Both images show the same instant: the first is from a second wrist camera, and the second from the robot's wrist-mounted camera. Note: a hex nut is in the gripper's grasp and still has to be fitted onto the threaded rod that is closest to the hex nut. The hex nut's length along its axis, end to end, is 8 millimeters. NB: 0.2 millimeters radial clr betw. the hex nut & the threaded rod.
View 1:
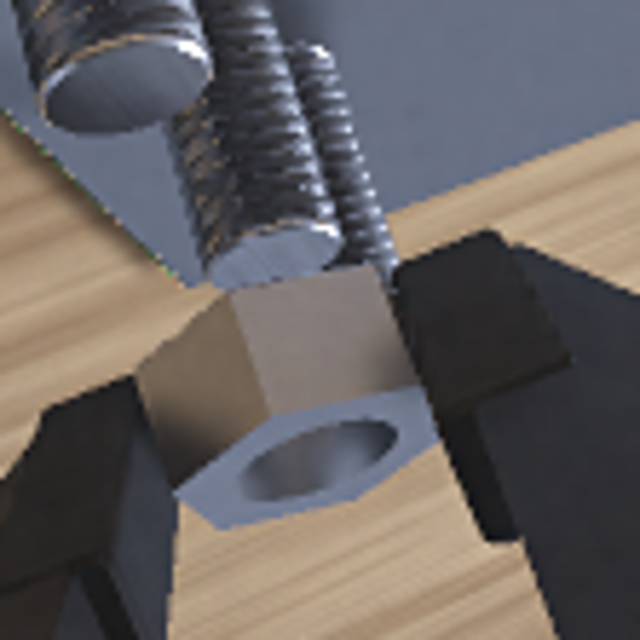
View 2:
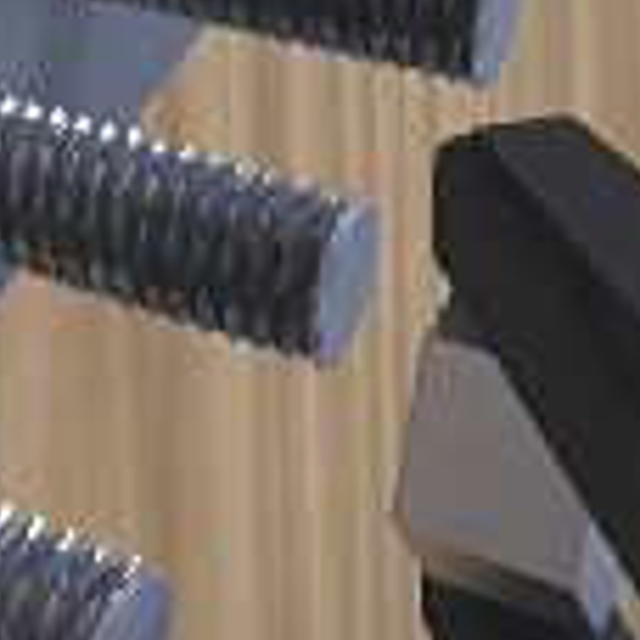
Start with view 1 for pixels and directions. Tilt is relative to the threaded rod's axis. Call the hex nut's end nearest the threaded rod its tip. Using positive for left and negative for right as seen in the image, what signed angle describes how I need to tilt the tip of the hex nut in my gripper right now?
-3°
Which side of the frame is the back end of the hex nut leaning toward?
Right
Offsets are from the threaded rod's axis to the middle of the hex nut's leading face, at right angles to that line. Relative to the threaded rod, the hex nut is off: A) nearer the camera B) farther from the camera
A
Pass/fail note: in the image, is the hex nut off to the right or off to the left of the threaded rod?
Off to the left
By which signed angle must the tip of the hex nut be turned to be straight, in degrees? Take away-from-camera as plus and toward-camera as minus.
-3°
